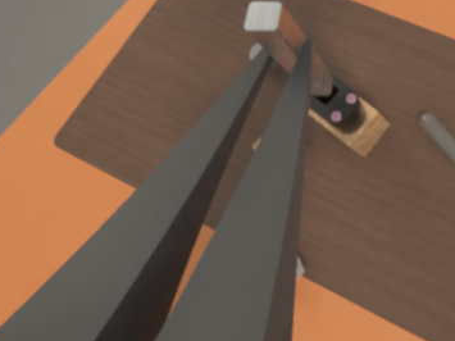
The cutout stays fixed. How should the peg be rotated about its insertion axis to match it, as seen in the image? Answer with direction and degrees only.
clockwise 36 degrees
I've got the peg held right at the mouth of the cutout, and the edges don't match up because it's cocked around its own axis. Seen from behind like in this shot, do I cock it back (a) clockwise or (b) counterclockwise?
a
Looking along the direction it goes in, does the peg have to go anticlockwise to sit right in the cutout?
No
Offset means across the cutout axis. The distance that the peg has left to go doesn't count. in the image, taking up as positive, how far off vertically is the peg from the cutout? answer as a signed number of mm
-2 mm
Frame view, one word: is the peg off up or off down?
down
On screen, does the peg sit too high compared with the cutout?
No
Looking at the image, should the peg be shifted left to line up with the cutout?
Yes
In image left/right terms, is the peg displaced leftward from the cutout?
No
